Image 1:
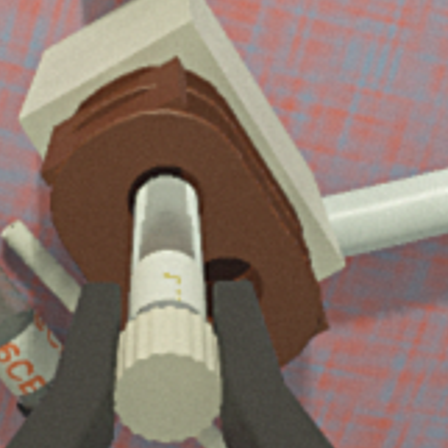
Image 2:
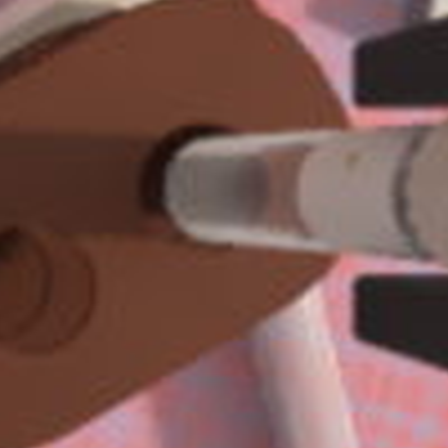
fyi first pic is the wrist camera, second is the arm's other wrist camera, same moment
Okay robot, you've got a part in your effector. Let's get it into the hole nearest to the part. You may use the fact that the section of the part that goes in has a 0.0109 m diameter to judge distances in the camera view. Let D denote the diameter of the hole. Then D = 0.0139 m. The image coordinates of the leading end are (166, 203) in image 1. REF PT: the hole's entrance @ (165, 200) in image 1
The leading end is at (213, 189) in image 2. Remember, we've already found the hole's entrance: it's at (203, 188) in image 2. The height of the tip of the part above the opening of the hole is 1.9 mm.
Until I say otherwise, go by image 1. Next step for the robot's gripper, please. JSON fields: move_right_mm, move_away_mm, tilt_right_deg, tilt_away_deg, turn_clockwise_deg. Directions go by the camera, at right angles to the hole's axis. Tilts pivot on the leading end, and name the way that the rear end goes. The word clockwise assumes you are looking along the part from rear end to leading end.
{"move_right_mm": -0.1, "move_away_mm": 0.3, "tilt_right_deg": 0, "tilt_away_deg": 0, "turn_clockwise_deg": 0}
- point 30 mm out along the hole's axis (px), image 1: (166, 268)
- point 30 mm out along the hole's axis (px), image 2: (326, 190)
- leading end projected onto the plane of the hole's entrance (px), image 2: (206, 189)
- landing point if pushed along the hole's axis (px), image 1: (166, 199)
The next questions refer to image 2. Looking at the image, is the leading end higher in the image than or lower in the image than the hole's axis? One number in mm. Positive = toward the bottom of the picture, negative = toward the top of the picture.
0
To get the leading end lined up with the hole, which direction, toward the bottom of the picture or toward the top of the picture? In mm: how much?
0 mm
